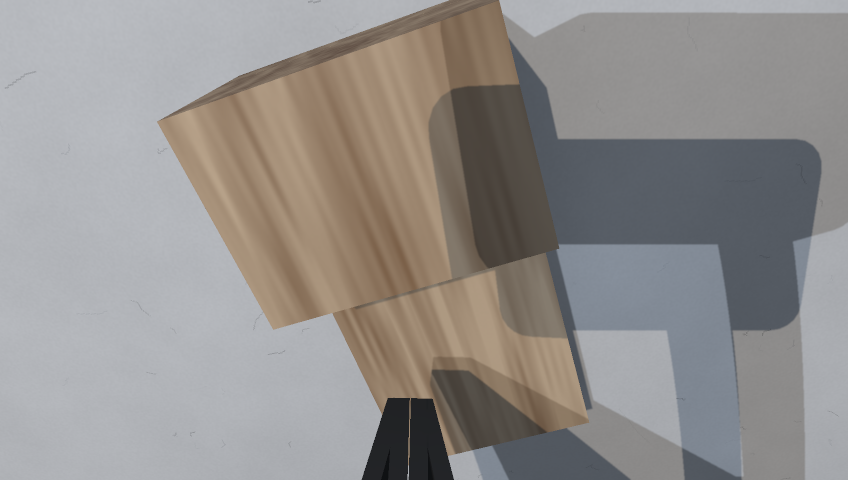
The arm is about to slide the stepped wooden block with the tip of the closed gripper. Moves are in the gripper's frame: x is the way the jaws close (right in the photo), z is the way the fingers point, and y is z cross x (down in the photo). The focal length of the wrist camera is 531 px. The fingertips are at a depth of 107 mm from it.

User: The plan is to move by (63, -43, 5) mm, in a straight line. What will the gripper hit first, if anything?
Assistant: Nothing

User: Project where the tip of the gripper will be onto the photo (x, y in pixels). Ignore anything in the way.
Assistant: (790, 223)

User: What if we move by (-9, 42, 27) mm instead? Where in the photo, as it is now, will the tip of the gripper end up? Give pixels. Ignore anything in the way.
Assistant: (378, 426)

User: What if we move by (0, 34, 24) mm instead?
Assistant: (409, 416)

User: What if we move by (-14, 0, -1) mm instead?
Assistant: (339, 407)
